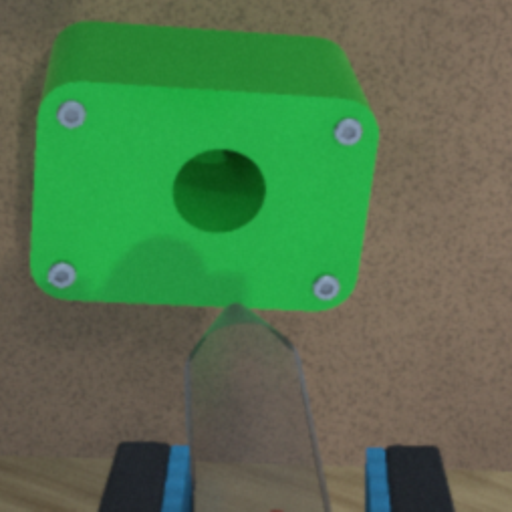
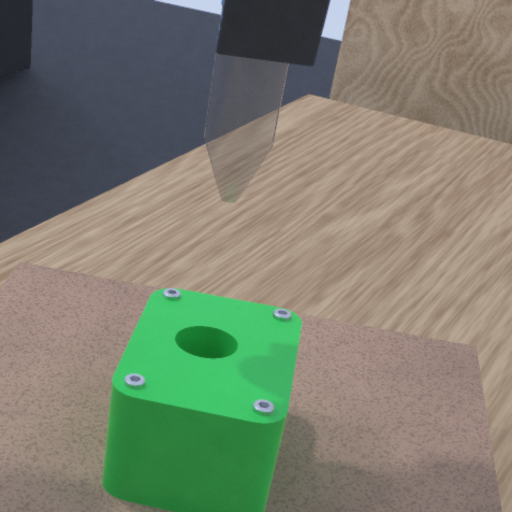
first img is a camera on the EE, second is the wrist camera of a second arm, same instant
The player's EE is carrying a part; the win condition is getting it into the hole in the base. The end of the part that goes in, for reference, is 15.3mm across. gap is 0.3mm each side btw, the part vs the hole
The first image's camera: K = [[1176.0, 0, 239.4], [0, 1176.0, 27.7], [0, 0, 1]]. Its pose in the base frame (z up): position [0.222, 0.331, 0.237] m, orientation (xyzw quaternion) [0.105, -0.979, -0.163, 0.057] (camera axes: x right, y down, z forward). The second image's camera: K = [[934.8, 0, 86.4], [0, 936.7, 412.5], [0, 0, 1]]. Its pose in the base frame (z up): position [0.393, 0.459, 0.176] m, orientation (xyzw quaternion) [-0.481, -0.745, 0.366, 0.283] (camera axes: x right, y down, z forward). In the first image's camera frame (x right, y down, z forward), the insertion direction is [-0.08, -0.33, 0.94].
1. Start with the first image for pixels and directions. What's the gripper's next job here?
It's lined up and straight, so slide it straight in.
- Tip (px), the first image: [235, 314]
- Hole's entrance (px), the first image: [219, 191]
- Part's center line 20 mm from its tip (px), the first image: [247, 405]
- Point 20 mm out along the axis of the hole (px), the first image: [227, 251]
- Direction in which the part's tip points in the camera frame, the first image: [-0.07, -0.33, 0.94]
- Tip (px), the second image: [229, 199]
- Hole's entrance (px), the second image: [206, 341]
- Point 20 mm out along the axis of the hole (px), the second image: [218, 269]
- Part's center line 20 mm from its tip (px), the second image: [243, 111]
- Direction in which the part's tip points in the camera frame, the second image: [-0.07, 0.82, 0.57]
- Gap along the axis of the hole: 0.0375 m
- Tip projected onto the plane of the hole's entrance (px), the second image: [205, 341]
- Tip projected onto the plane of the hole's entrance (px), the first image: [219, 190]
